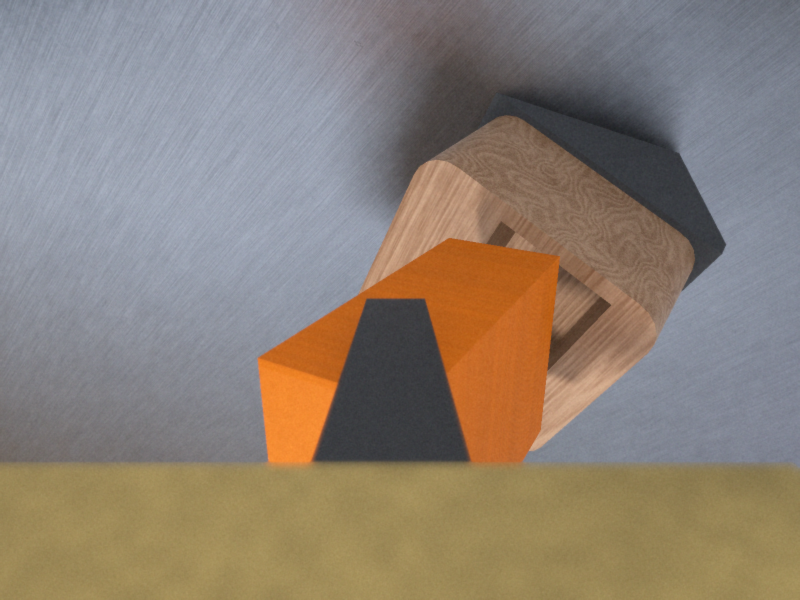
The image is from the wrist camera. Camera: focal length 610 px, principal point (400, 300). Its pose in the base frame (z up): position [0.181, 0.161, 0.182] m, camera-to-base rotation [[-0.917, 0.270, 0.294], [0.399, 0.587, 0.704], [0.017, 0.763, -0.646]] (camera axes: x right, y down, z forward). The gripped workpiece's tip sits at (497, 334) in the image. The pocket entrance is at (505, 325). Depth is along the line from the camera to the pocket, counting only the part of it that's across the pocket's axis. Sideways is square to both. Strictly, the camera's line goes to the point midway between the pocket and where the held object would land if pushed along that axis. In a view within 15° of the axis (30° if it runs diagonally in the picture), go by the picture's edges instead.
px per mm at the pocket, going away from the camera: 2.4
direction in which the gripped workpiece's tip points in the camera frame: [0.49, -0.35, 0.80]
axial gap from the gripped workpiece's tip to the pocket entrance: 1.72 cm
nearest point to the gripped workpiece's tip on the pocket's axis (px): (479, 355)
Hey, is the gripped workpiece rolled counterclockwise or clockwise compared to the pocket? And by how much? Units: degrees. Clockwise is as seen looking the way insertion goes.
30 degrees counterclockwise
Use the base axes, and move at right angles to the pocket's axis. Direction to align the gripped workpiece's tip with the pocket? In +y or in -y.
+y
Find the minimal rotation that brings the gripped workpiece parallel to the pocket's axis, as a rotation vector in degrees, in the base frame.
[-7, 5, 7]
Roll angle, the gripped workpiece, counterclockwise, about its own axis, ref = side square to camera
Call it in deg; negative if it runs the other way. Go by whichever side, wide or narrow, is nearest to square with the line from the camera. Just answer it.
33
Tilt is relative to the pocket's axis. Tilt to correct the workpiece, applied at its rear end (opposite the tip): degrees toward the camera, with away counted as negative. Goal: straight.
-11°
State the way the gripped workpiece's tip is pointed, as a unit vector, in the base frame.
[-0.31, 0.55, -0.77]
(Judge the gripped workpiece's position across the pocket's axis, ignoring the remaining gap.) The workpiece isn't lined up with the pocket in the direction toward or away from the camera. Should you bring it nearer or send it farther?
Farther
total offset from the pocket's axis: 1.08 cm
